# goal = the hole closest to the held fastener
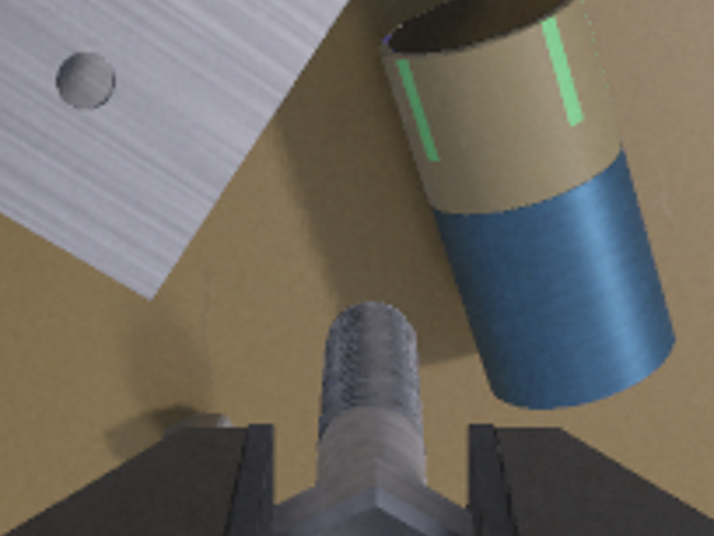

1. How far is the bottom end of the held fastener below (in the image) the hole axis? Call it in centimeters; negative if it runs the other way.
0.3
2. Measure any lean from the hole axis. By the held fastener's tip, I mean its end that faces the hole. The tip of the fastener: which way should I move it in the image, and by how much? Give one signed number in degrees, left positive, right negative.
19°
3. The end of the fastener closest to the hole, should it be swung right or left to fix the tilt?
It should be swung left.
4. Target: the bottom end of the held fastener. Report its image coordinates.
(371, 343)
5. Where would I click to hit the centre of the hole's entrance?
(85, 81)
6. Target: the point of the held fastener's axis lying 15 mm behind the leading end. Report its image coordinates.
(371, 429)
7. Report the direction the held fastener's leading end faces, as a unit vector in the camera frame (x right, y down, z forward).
[0.00, -0.31, 0.95]
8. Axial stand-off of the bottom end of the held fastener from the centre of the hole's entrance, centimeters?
Unclear when looking along the axis: probably 7.7 to 9.7 cm. A side view would settle it.
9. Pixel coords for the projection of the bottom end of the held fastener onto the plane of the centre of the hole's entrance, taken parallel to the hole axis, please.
(118, 103)
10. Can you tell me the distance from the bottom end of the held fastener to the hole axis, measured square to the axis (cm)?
0.4
